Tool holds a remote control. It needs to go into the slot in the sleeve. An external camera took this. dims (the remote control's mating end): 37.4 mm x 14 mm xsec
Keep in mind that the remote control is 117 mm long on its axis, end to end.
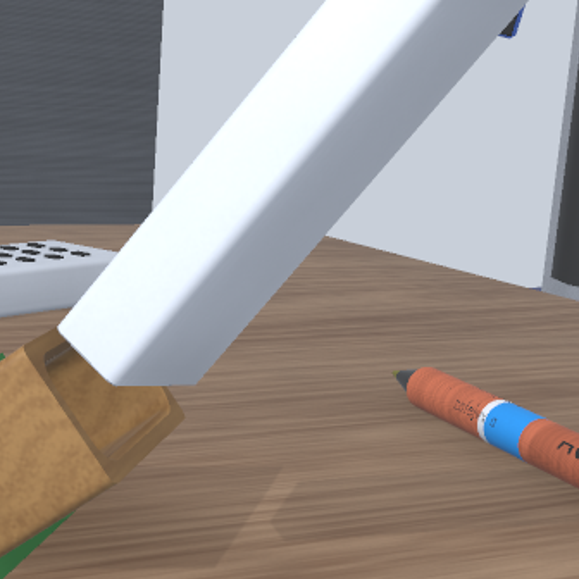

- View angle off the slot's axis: 70°
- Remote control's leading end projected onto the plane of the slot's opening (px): [104, 374]
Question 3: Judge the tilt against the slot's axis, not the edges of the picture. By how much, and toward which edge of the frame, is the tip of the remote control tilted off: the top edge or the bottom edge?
16° toward the bottom edge
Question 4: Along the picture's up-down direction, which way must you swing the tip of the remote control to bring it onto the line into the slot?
Upward
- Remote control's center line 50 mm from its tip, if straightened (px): [381, 191]
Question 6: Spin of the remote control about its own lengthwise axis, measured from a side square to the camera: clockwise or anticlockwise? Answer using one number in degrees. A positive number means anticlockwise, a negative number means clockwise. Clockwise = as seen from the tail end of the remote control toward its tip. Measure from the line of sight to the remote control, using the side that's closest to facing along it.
-18
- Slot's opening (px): [111, 385]
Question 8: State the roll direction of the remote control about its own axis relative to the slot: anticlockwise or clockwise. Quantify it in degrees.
Clockwise, 14°
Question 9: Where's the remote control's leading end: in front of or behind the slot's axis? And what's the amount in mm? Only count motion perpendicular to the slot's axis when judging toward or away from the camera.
0.0 mm
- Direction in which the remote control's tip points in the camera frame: [-0.64, 0.71, 0.29]
